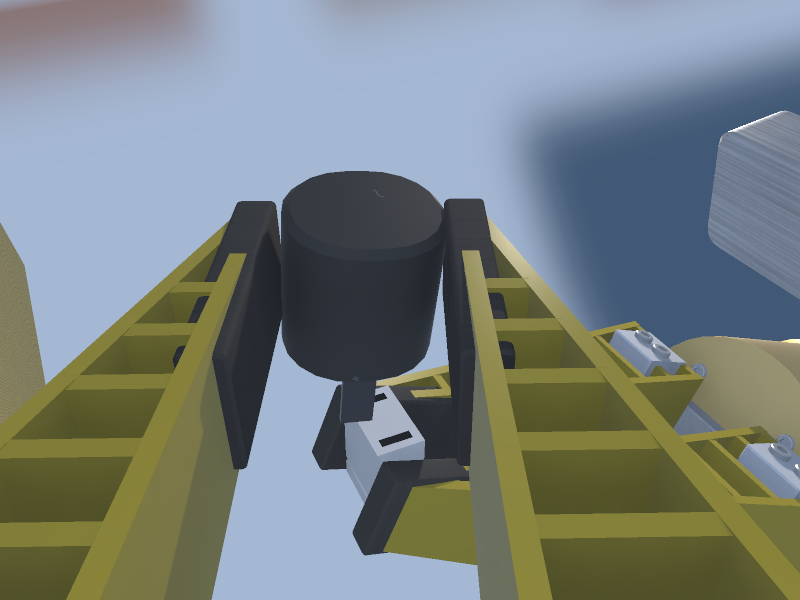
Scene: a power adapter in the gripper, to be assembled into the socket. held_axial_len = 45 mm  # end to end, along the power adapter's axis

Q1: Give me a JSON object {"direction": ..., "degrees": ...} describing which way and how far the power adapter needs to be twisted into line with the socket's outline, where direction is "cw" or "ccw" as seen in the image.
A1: {"direction": "ccw", "degrees": 13}
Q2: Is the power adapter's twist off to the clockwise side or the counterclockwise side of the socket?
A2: clockwise
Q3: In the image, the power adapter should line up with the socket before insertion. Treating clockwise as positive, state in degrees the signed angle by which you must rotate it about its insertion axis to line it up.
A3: -13°
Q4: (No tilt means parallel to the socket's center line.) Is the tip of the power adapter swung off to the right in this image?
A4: No.
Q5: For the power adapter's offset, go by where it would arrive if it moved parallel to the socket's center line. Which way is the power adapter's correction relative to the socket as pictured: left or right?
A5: Right
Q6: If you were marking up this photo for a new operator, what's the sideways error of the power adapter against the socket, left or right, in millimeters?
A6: Left, 6.6 mm
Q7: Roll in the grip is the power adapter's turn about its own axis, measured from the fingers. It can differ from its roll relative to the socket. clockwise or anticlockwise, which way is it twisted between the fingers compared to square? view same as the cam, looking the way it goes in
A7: anticlockwise
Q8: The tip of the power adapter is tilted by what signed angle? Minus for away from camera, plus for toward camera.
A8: -4°
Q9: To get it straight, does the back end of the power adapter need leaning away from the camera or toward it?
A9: Away from the camera
